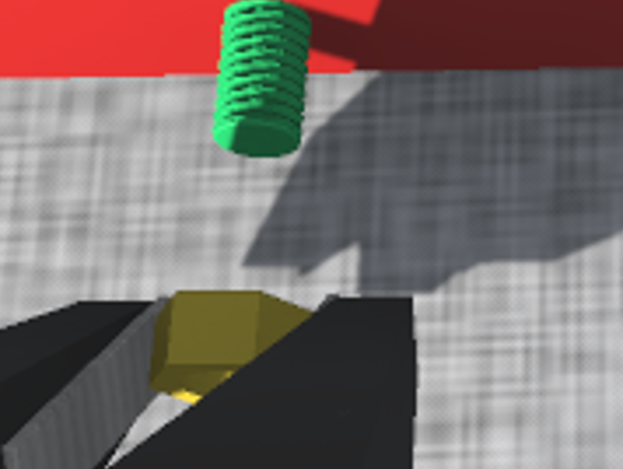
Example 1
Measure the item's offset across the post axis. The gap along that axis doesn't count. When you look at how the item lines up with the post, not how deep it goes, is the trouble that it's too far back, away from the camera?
Yes
